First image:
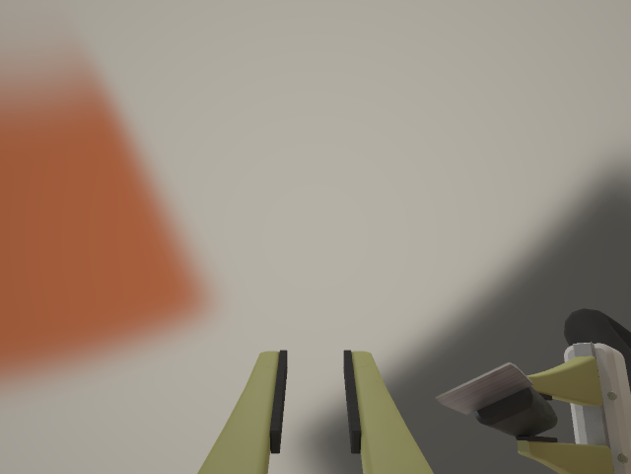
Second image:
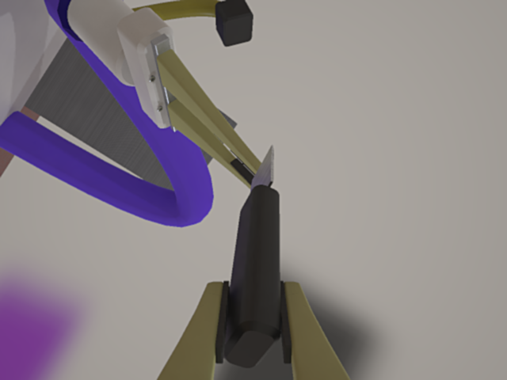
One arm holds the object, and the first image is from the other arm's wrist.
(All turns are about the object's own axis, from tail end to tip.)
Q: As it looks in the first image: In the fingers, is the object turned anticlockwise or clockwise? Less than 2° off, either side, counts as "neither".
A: anticlockwise
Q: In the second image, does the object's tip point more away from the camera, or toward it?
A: away
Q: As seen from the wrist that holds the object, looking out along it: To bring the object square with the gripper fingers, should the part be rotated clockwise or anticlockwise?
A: anticlockwise
